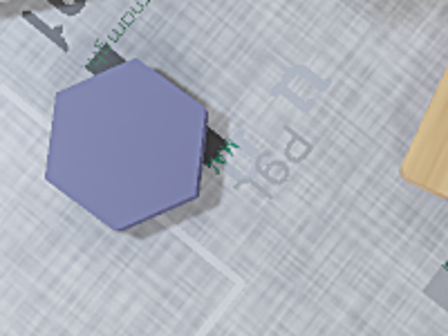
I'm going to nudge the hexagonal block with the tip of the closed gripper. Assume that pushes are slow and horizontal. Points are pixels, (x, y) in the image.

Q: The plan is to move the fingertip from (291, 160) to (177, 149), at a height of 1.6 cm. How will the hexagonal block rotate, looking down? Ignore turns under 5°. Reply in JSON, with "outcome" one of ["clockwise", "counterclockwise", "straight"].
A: {"outcome": "straight"}
